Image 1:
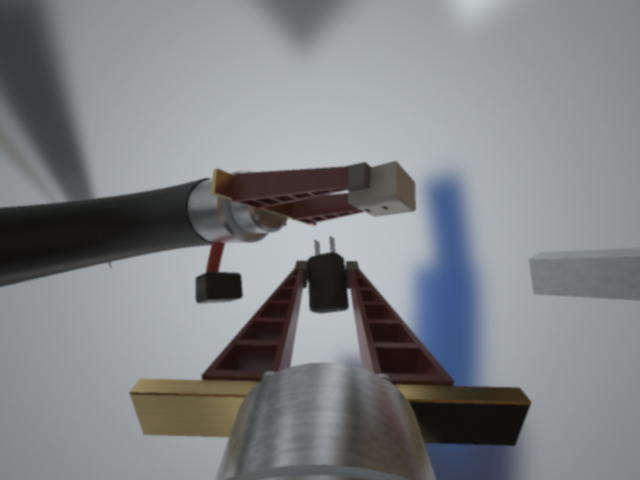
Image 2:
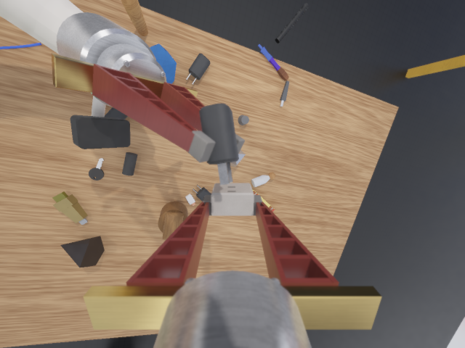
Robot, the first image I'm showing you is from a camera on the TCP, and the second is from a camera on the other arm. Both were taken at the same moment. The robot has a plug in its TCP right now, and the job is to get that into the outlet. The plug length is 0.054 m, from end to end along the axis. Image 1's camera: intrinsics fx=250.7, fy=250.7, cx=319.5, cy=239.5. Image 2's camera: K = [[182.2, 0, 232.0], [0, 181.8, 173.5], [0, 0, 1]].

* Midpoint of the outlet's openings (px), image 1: [376, 209]
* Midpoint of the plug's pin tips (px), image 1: [324, 239]
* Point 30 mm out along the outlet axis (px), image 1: [376, 252]
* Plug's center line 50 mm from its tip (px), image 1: [329, 305]
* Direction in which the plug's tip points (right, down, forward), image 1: [-0.06, -0.92, 0.40]
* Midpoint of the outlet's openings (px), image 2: [231, 189]
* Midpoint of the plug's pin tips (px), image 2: [227, 183]
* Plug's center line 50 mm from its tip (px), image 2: [216, 114]
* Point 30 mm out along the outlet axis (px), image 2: [231, 158]
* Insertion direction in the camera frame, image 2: [0.00, 0.97, 0.25]
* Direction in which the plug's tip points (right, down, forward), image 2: [0.14, 0.99, 0.02]
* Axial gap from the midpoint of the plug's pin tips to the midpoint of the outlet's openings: 18.5 mm
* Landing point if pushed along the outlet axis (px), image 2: [227, 207]
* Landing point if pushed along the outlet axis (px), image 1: [324, 215]

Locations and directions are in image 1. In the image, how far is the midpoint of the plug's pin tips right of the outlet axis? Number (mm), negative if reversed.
-37.4

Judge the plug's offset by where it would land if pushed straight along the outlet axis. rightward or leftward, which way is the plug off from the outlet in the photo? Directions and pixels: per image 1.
leftward

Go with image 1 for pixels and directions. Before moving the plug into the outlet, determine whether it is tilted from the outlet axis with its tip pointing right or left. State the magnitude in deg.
Left, 7°

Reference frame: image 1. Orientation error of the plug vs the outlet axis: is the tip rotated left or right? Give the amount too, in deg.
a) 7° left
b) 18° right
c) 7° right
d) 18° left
a

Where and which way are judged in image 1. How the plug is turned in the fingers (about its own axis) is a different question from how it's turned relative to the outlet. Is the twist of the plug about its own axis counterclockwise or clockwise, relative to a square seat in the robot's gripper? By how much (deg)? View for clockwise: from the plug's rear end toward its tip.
Counterclockwise, 25°

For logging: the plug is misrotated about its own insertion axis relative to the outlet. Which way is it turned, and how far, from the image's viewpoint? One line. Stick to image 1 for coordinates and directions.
clockwise 10 degrees

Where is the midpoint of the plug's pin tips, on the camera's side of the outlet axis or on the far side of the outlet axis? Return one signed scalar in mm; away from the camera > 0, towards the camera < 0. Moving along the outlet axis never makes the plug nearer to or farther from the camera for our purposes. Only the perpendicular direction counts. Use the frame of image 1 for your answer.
17.9

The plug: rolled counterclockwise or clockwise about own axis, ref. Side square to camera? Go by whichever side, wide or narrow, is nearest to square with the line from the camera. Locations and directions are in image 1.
Counterclockwise

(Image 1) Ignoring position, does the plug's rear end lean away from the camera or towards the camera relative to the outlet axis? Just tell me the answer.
Towards

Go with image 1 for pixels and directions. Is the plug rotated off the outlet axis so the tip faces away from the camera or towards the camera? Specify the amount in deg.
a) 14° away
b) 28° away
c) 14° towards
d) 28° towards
a

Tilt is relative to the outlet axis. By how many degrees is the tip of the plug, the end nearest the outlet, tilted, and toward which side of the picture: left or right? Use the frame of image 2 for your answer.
8° to the right

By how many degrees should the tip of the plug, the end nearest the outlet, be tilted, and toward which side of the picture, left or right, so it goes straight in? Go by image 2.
8° to the left
